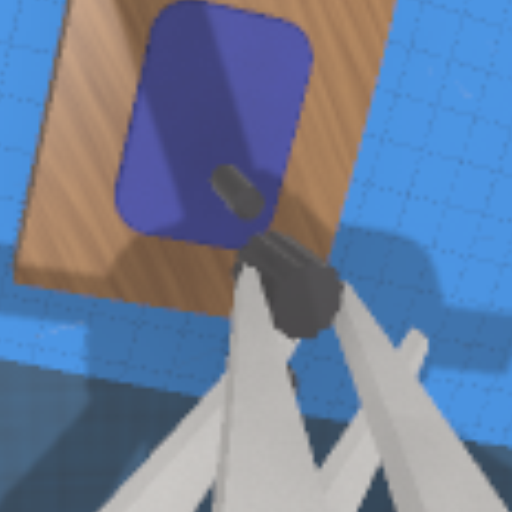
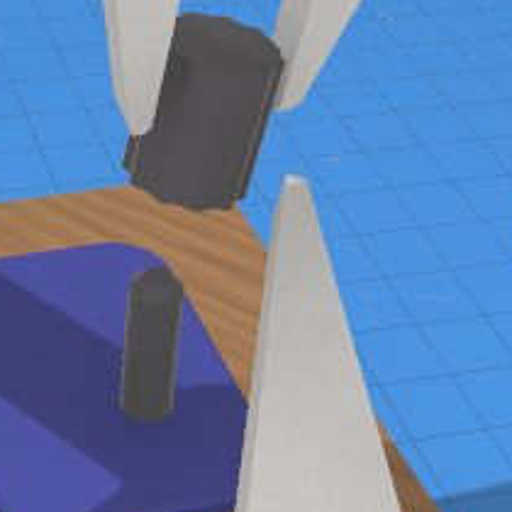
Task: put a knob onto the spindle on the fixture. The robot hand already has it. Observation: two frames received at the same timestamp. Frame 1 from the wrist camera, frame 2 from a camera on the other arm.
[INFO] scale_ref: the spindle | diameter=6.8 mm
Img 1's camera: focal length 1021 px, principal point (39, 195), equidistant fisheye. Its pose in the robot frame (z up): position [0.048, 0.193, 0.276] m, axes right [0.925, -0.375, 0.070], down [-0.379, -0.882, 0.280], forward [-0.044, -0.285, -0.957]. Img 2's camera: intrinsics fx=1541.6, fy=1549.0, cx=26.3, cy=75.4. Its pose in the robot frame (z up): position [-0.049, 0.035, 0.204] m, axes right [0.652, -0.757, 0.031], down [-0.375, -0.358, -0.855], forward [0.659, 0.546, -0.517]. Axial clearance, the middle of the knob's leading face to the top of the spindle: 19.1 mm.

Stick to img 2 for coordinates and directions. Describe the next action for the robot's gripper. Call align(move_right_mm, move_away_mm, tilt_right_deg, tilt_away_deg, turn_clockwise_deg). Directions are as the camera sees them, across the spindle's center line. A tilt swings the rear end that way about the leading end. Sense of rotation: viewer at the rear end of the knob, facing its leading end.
align(-1.9, 5.8, -8, -5, 0)
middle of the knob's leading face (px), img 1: (266, 267)
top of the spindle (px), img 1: (250, 206)
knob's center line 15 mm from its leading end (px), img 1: (303, 297)
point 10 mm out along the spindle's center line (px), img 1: (264, 221)
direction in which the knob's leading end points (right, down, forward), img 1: [-0.24, -0.29, 0.93]
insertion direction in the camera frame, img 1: [-0.07, -0.28, 0.96]
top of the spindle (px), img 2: (157, 276)
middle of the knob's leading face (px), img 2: (184, 176)
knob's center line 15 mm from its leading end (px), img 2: (216, 59)
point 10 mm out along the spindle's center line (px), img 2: (164, 210)
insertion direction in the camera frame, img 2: [-0.03, 0.86, 0.52]
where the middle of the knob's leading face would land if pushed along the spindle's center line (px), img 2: (170, 308)
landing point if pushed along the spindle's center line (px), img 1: (240, 234)

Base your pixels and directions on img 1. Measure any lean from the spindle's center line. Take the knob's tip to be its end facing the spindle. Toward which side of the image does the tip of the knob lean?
Left
